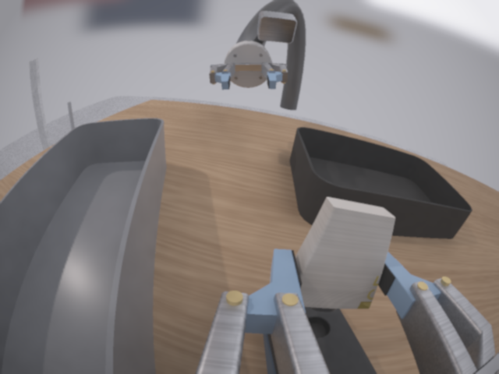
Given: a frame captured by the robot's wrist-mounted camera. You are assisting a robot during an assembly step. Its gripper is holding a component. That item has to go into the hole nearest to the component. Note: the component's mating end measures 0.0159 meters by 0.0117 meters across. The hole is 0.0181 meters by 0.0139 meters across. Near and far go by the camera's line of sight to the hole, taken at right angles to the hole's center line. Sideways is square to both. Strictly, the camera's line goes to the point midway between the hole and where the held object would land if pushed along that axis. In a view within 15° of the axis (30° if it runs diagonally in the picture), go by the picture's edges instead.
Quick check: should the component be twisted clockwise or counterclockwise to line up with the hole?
counterclockwise

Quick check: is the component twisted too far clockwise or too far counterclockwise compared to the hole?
clockwise

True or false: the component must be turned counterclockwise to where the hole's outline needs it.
True

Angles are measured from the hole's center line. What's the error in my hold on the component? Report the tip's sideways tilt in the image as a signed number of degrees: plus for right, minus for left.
-3.3°

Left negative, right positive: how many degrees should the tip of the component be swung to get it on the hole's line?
3.3°

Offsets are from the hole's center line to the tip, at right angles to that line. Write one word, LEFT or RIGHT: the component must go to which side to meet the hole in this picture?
RIGHT

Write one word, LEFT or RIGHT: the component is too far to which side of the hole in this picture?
LEFT
